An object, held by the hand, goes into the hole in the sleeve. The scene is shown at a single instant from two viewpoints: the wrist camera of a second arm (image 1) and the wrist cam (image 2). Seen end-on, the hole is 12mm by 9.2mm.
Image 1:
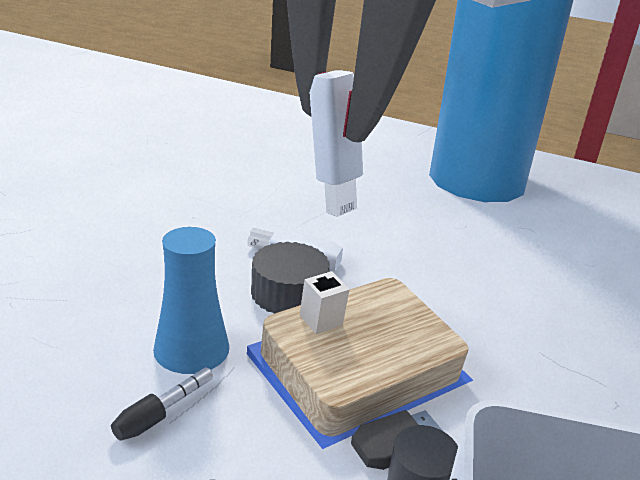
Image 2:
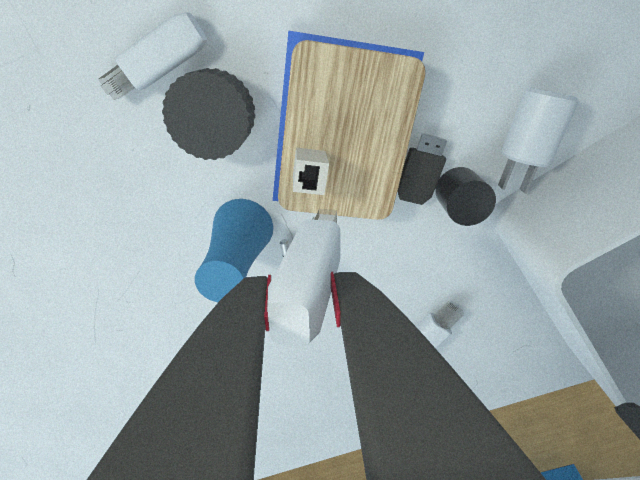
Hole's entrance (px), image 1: (327, 284)
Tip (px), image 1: (341, 211)
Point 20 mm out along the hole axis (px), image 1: (332, 249)
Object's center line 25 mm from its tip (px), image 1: (338, 154)
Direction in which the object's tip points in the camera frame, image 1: [0.07, 0.91, 0.42]
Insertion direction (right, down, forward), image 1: [-0.12, 0.81, 0.57]
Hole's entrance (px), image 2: (310, 177)
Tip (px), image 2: (328, 223)
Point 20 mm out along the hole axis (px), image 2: (313, 193)
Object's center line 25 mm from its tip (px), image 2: (314, 258)
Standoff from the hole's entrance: 43.8 mm
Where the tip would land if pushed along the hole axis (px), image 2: (320, 183)
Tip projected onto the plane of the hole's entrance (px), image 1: (328, 291)
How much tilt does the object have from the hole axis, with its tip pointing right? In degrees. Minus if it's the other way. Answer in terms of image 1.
+12
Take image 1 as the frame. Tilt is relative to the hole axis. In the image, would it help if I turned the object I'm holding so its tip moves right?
No
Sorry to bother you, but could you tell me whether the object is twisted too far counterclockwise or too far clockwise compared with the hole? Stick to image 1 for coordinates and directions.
Counterclockwise
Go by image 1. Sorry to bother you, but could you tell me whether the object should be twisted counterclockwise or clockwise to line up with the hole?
Clockwise
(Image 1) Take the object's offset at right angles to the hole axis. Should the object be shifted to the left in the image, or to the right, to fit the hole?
It should be shifted to the left.
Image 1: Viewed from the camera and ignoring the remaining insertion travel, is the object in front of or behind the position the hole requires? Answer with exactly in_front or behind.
in_front
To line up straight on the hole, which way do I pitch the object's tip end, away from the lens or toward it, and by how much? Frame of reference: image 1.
Away from the lens, 9°
